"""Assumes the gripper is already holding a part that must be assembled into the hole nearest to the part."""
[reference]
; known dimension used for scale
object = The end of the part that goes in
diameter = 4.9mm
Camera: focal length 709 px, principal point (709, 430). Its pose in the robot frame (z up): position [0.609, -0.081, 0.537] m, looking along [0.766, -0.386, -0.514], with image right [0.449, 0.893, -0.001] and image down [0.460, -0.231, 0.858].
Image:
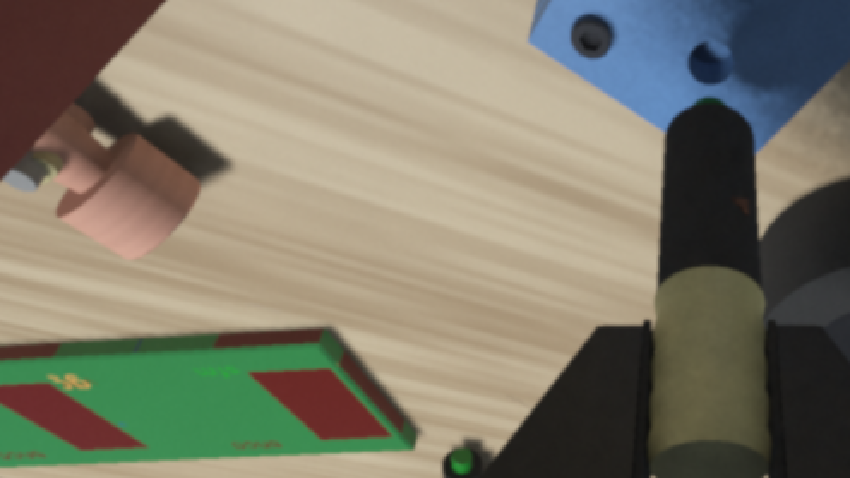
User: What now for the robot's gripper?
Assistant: It's lined up and straight, so slide it straight in.
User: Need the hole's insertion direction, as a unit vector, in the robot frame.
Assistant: [0.00, 0.00, -1.00]
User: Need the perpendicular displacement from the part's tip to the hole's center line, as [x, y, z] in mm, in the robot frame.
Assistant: [-0.1, 0.2, 0.0]
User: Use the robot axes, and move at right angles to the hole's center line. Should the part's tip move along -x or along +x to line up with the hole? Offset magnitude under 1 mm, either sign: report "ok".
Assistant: ok
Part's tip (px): (709, 115)
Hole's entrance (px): (710, 63)
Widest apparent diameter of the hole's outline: 46 px
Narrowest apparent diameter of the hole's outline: 44 px
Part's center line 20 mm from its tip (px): (709, 241)
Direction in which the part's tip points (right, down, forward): [0.00, -0.86, 0.51]
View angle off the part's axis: 35.1 deg
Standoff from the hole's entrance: 9.7 mm
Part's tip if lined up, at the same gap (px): (710, 113)
